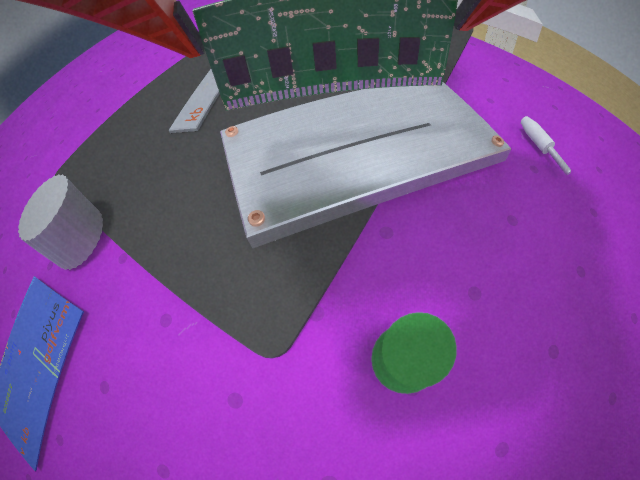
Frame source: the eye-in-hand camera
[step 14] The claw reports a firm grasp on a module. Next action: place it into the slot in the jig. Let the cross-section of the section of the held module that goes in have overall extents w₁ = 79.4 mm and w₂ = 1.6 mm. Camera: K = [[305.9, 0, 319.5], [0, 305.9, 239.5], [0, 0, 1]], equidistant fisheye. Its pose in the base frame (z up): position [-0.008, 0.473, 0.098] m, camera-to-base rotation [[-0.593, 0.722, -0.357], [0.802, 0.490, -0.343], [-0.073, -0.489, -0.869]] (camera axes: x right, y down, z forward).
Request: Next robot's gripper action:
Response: Turn the module 13° counterclockwise, as seen from its top. Move the module 5.3 mm right and 2.2 mm to the far side. Then push it straight in.
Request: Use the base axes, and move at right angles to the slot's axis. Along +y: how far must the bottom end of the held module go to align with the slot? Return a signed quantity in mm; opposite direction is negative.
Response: 3.2
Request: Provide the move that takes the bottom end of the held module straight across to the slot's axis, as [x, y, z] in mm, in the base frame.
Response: [-4.7, 3.2, 0.0]
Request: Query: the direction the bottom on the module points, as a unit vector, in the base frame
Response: [0.00, 0.00, -1.00]
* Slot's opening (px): x=352, y=144
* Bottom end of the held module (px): x=337, y=90
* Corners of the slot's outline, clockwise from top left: x=263, y=171, x=426, y=123, x=429, y=126, x=264, y=174
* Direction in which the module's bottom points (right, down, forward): [0.07, 0.49, 0.87]
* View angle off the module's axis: 57°
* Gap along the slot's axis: 28.5 mm
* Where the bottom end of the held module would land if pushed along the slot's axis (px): x=339, y=148
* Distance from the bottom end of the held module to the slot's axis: 5.7 mm
